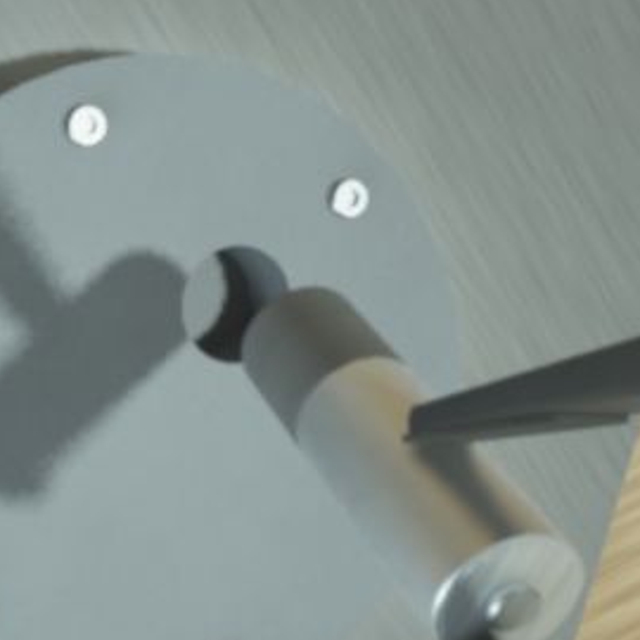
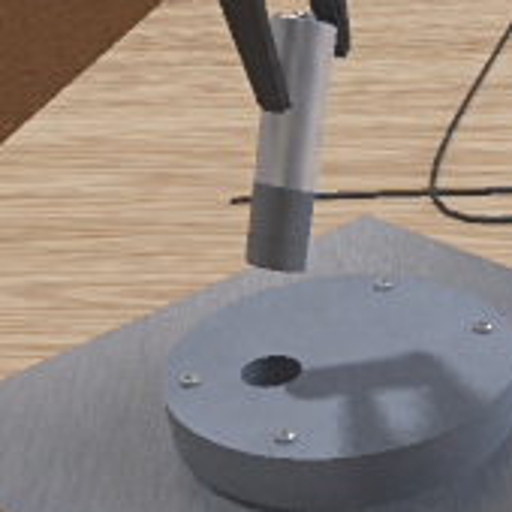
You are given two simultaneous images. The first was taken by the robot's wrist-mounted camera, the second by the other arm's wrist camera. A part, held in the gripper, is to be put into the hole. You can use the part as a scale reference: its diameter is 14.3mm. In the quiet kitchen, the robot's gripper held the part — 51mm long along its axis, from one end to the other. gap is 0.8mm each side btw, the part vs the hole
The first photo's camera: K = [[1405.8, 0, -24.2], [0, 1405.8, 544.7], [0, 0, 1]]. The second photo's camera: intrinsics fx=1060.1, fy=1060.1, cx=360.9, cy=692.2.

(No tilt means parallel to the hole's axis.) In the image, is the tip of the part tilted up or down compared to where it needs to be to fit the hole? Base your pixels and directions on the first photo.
up
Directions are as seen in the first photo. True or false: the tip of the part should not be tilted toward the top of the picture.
True
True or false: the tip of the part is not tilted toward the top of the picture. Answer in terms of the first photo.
False
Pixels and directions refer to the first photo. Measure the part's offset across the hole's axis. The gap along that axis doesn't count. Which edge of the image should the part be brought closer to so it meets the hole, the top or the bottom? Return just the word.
top
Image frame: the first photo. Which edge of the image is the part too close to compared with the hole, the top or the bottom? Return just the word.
bottom
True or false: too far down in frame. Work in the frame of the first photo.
True
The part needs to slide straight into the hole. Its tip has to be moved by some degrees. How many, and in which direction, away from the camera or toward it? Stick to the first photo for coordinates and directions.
2.5 degrees, away from the camera.
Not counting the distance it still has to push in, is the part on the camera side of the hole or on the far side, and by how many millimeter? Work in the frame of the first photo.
On the camera side, 3.4 mm.
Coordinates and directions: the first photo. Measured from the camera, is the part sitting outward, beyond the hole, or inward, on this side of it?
Inward
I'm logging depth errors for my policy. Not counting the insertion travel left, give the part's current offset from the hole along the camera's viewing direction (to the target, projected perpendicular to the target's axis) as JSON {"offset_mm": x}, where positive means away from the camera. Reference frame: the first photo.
{"offset_mm": -3.4}
